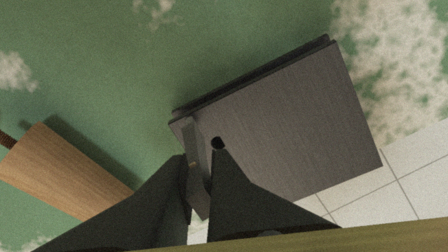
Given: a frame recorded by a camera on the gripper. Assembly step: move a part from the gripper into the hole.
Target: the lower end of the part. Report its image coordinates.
(191, 122)

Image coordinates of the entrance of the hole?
(218, 143)

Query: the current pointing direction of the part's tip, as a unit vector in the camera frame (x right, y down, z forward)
[-0.13, -0.38, 0.91]

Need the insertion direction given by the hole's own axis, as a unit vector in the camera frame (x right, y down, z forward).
[0.00, -0.45, 0.89]

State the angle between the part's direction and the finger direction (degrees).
8.6°

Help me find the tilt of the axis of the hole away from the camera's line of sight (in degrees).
28.7°

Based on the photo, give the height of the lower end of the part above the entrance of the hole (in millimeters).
0.8 mm

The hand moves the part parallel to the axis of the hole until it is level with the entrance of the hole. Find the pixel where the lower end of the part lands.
(191, 121)

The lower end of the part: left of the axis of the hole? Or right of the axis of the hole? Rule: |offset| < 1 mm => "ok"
Left

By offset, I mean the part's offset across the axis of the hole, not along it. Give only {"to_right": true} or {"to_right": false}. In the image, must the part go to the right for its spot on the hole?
{"to_right": true}

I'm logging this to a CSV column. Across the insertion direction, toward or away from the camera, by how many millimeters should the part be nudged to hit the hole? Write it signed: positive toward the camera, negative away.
-9.6

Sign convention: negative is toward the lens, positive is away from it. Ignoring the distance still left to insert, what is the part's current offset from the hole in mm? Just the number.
-9.6

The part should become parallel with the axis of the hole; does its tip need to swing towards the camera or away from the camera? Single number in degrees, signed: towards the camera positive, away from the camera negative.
4.7

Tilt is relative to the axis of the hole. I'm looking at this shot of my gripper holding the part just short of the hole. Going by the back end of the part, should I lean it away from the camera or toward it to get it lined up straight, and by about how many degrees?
Away from the camera, 4.7°

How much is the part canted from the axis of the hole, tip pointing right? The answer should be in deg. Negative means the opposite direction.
-7.2

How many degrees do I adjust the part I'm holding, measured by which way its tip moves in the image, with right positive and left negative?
7.2°

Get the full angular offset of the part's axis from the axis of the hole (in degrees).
8.6°
